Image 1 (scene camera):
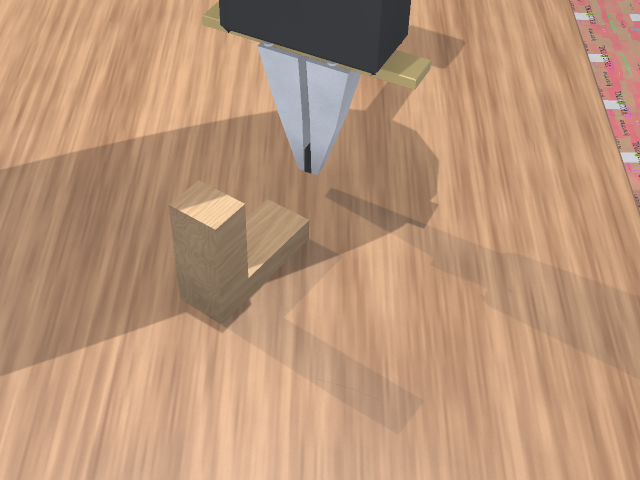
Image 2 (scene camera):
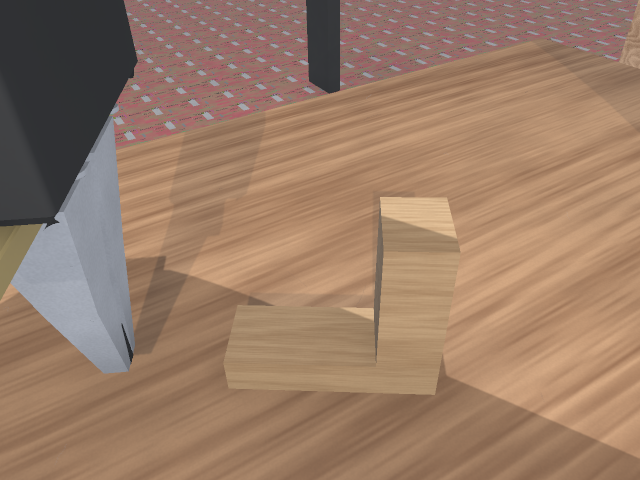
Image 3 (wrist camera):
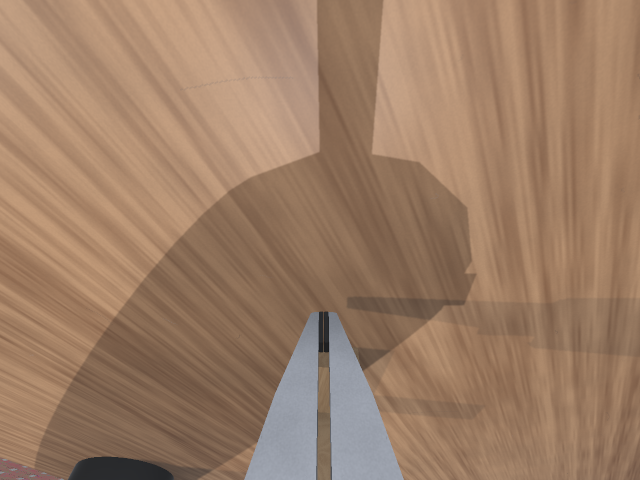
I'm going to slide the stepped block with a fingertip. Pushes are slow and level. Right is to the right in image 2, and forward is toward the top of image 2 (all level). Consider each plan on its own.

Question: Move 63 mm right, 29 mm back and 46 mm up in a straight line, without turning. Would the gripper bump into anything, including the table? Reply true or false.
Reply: false

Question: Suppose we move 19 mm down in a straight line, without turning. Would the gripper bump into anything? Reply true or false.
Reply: true

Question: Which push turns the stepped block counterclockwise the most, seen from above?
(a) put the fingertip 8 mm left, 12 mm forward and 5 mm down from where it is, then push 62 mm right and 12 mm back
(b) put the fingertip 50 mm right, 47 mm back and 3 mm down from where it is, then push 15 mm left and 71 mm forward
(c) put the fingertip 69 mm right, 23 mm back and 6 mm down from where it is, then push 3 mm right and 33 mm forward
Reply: (a)

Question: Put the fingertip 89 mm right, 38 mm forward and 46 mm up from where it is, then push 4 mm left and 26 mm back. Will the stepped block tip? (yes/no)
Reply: yes

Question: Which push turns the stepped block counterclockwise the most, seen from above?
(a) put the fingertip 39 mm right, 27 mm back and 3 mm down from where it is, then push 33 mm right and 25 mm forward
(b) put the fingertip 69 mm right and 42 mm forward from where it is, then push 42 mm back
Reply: (b)
